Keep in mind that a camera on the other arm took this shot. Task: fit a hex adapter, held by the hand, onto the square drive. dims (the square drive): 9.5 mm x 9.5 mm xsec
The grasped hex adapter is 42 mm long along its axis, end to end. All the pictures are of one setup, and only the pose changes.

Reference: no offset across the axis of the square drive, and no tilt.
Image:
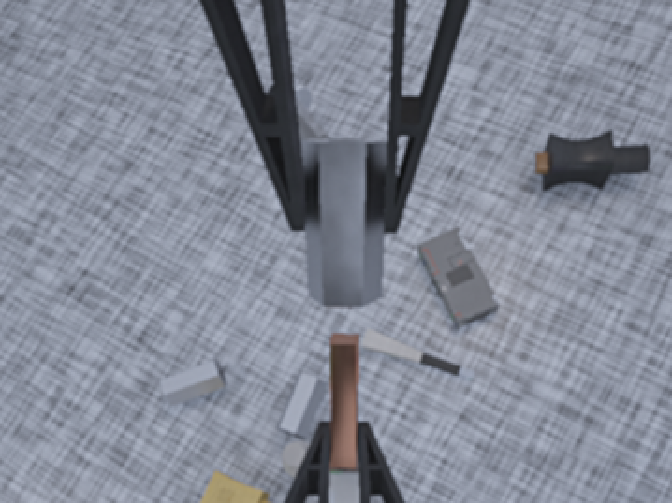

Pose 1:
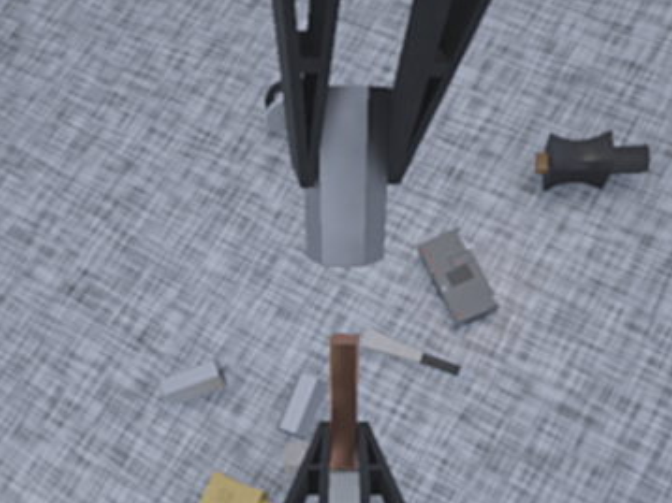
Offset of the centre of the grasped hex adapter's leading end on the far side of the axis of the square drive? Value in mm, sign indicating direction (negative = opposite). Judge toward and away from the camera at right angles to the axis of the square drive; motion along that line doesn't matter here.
-0.1
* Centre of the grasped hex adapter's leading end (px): (345, 258)
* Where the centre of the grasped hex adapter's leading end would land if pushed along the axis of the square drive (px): (345, 338)
